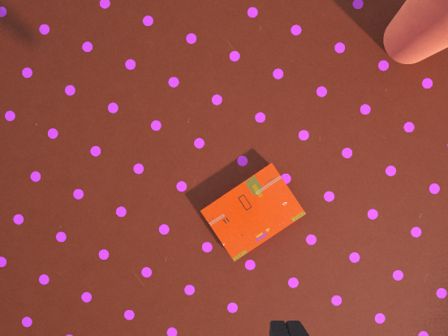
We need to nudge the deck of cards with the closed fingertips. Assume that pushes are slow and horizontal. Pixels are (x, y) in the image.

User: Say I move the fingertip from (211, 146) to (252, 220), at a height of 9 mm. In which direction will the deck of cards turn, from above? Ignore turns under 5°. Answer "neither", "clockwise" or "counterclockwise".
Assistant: counterclockwise
